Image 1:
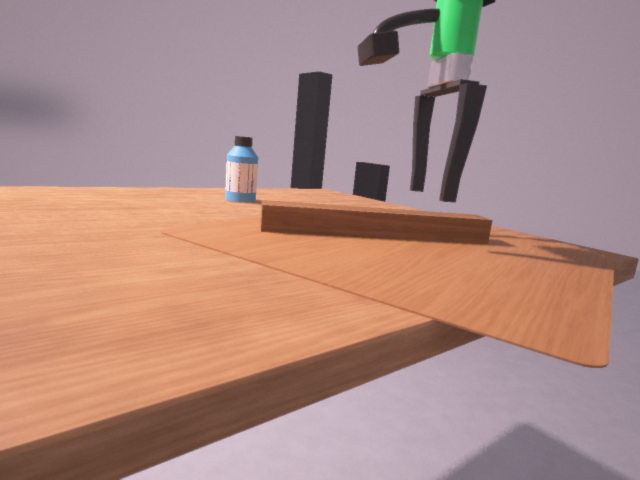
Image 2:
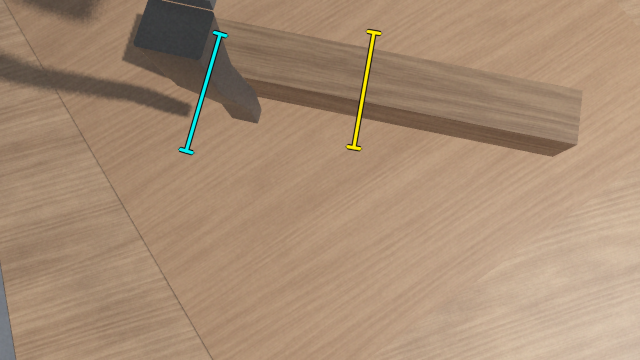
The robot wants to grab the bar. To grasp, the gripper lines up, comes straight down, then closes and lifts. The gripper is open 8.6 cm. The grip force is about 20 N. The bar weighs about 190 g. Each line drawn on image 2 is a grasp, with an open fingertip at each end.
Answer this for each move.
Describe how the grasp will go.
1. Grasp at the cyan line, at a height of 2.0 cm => A finger hits the bar on the way in.
